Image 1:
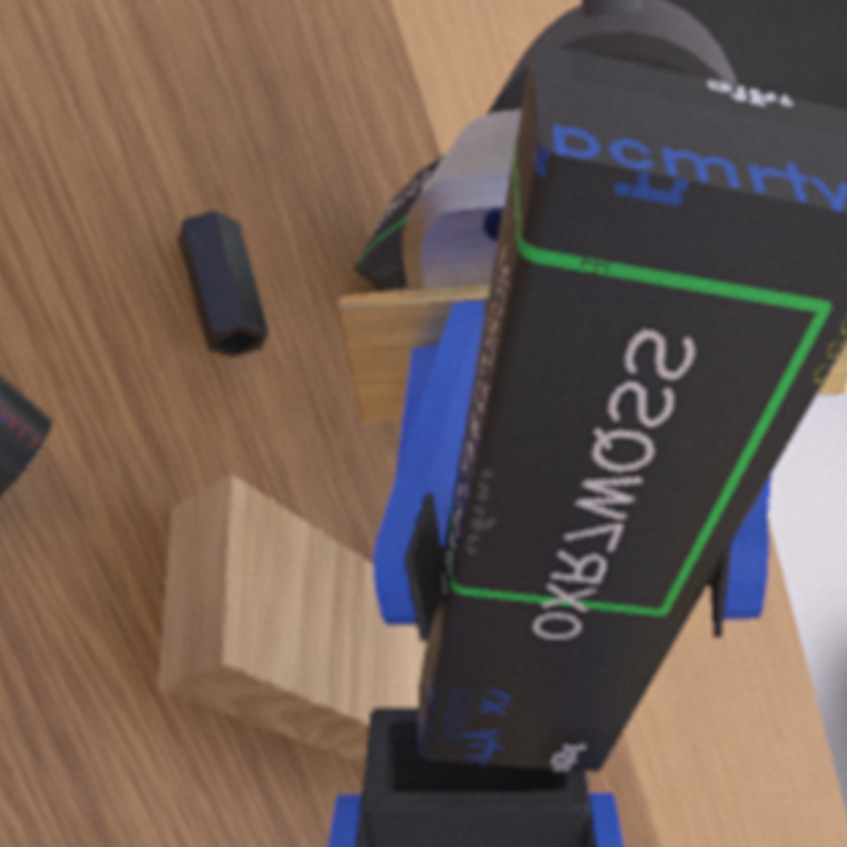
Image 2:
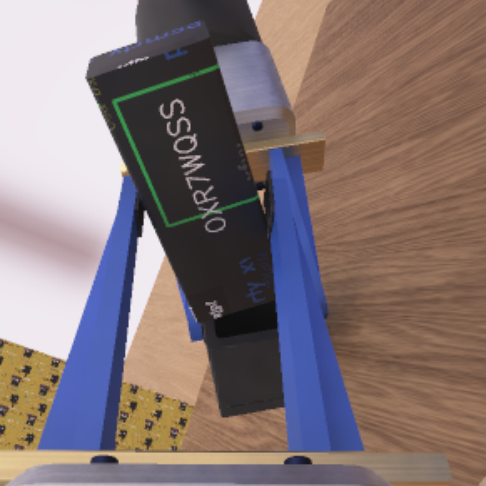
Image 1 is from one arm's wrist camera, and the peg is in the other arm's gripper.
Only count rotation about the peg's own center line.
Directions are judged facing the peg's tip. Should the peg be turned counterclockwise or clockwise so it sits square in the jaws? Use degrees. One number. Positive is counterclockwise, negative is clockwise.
7
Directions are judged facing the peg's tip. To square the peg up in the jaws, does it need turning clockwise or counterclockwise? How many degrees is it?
counterclockwise, 7°
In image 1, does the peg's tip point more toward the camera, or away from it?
away
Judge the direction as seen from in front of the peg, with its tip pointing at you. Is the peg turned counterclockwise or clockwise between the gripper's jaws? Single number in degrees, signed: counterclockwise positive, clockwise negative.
-7
